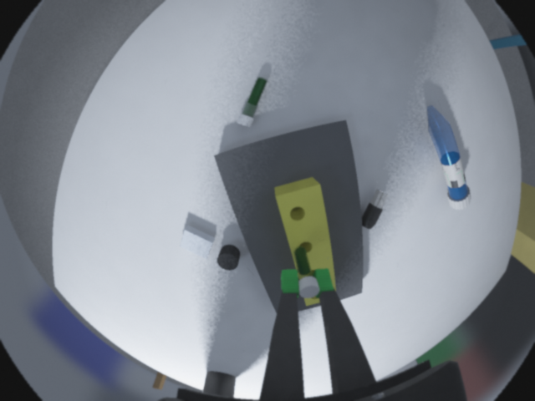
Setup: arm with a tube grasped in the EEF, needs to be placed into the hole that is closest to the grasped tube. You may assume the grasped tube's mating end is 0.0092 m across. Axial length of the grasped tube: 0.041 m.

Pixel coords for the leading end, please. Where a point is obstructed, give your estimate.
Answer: (299, 250)
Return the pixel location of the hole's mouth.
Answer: (305, 247)
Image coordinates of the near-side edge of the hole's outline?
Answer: (304, 242)
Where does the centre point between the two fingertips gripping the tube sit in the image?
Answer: (304, 273)
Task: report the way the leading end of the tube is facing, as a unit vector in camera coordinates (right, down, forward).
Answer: [-0.01, -0.36, 0.93]
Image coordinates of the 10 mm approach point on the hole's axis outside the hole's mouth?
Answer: (307, 255)
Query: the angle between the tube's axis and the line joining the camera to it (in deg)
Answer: 38
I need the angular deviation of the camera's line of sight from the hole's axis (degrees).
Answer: 35
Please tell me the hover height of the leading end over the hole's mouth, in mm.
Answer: 3.0
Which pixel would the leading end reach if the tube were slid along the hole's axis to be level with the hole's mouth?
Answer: (298, 248)
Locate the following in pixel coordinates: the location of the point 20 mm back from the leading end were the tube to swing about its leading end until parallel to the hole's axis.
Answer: (303, 267)
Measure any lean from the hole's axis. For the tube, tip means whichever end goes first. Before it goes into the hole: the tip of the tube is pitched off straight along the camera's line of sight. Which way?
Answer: Toward the lens
